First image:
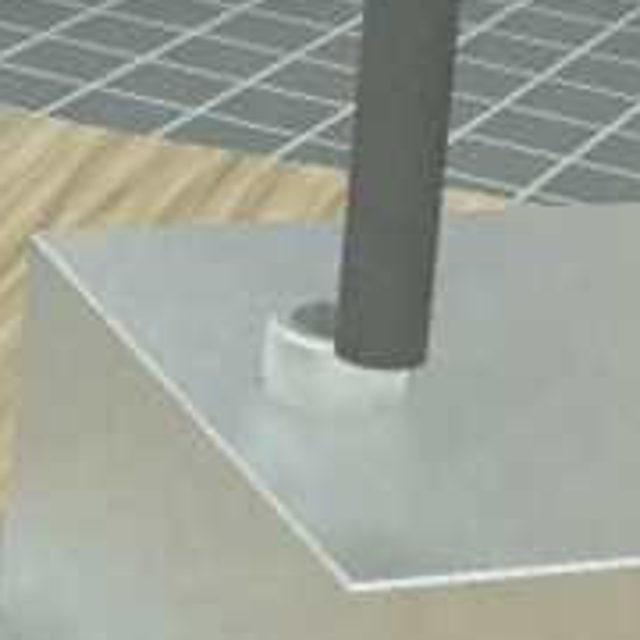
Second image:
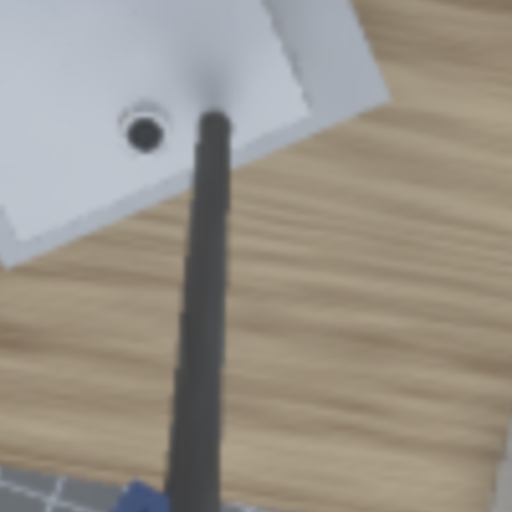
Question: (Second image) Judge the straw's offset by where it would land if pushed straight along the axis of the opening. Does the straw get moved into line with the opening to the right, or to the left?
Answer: left
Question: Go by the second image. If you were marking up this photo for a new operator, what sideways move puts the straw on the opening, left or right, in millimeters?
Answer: Left, 13.3 mm
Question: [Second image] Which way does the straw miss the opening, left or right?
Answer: right
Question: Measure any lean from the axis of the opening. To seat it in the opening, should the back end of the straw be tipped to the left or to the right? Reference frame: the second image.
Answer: right
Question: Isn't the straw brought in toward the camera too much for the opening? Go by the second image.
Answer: Yes
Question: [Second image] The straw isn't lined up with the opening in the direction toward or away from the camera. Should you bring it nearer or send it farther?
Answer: Farther
